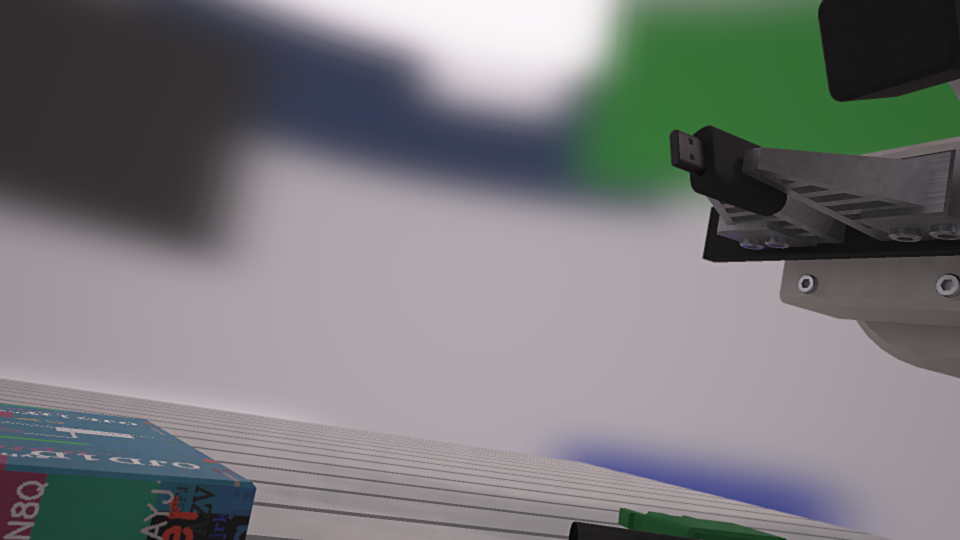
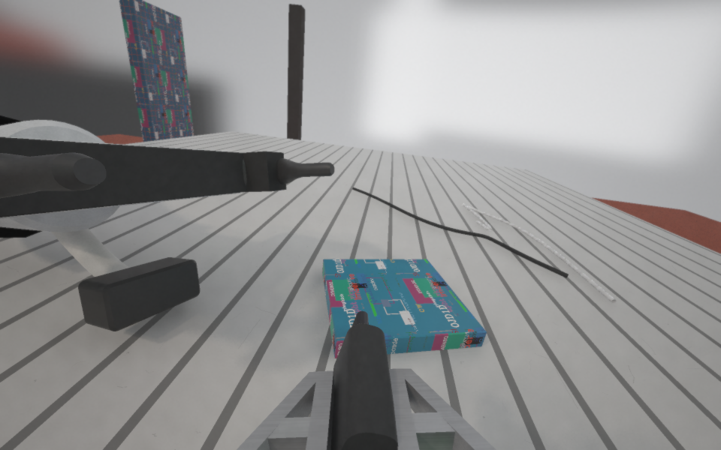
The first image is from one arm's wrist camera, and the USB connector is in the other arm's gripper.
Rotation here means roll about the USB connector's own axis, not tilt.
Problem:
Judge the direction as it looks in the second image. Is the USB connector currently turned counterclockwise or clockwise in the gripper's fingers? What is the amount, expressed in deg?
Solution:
19° clockwise
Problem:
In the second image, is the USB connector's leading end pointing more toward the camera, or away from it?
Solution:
away
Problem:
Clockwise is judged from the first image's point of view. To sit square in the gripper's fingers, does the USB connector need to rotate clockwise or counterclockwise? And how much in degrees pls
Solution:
19° clockwise
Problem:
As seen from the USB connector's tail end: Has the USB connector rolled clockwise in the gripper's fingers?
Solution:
yes
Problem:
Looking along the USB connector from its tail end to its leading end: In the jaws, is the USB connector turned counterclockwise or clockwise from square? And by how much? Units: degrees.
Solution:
19° clockwise
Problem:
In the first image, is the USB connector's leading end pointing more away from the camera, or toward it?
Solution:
toward
